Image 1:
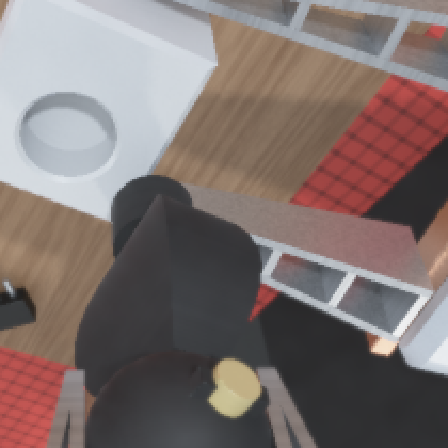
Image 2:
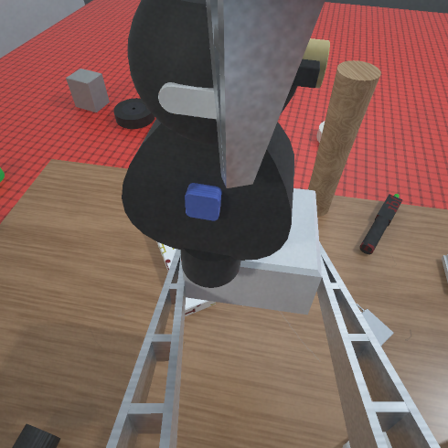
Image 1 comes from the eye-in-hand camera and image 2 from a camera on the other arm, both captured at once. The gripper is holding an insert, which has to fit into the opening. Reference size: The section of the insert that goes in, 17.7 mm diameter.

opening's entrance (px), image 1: (67, 139)
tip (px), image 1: (151, 207)
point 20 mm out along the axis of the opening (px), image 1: (61, 197)
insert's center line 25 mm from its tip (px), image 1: (159, 284)
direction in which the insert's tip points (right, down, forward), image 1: [-0.02, -0.66, 0.75]
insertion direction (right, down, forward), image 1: [0.02, -0.67, 0.74]
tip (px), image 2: (211, 263)
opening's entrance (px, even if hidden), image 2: (240, 217)
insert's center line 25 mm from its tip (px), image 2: (212, 206)
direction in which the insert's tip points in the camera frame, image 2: [-0.03, 0.69, 0.72]
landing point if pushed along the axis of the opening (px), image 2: (211, 267)
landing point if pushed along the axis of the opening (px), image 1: (151, 201)

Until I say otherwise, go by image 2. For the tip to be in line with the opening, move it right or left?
right

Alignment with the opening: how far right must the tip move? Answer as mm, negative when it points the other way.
9.2

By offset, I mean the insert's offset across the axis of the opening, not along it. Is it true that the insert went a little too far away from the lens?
No

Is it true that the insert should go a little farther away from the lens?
Yes

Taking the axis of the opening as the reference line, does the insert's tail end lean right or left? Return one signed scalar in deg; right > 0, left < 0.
1.4

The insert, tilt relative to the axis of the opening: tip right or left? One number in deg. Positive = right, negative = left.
-1.4

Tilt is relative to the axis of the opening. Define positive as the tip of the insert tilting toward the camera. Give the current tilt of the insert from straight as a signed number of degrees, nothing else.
-2.1

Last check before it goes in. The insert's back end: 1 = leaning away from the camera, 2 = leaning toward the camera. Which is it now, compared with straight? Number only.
2

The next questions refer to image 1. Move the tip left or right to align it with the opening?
left

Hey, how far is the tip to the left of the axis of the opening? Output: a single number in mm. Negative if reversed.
-18.1
